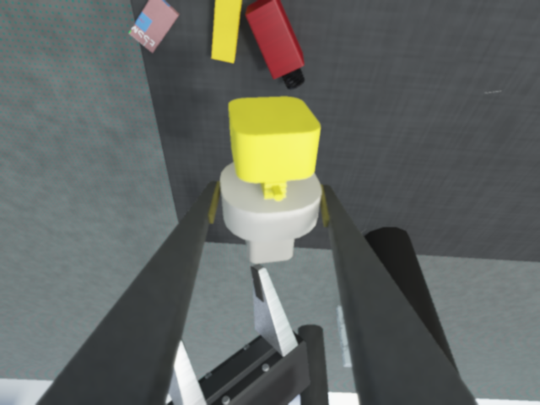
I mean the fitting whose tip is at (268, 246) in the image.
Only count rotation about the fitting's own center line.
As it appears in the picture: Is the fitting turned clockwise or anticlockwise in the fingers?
Anticlockwise
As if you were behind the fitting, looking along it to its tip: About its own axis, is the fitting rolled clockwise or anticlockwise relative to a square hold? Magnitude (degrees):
Anticlockwise, 11°
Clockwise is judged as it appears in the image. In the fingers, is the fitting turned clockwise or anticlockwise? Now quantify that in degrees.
Anticlockwise, 11°
